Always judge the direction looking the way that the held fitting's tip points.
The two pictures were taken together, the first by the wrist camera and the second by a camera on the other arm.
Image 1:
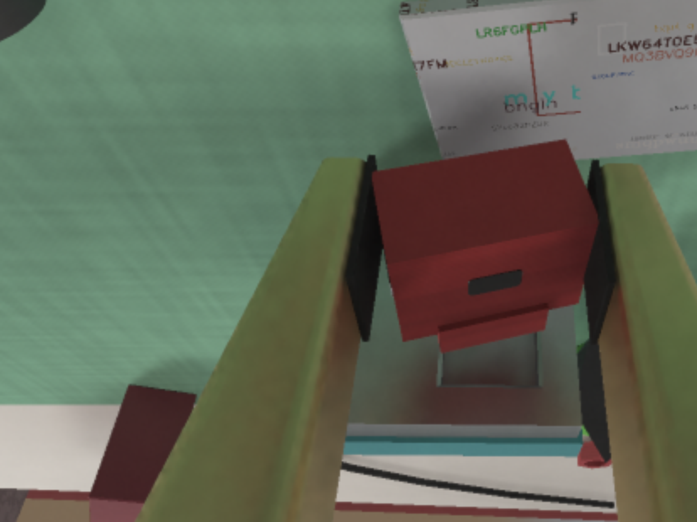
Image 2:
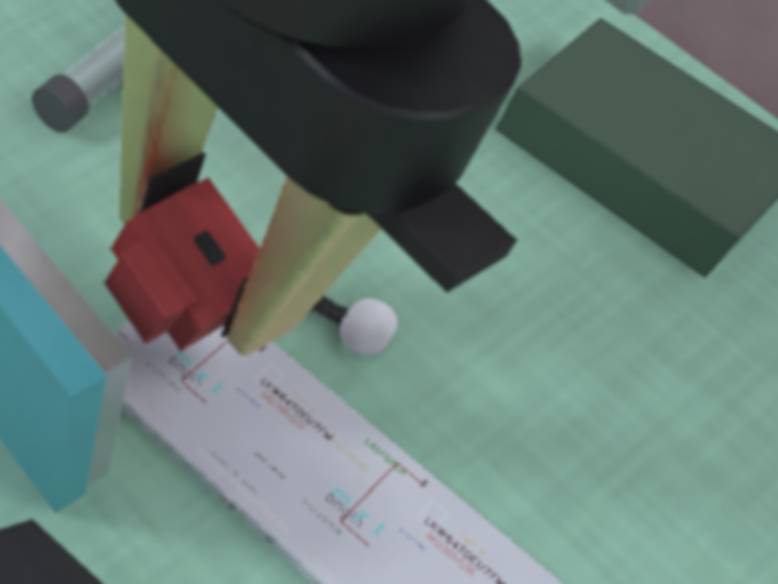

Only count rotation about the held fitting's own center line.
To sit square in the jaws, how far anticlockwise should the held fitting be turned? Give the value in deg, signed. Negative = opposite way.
-14
